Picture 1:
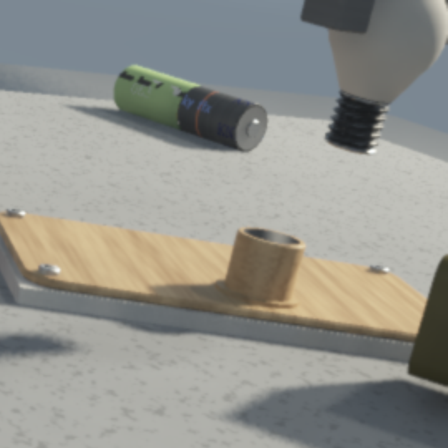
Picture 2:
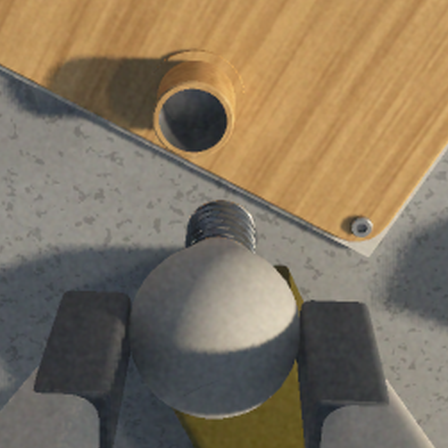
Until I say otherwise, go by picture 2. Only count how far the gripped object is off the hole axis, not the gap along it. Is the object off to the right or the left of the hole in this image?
The right
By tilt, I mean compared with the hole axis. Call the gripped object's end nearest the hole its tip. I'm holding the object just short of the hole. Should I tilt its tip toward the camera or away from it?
Away from the camera.
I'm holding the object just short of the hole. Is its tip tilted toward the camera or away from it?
Toward the camera.
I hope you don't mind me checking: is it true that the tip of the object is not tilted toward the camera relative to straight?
No
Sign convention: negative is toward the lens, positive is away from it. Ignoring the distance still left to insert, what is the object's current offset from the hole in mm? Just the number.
10
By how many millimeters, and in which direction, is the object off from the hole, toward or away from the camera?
10 mm away from the camera
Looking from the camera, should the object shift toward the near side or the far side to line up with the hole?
Near side
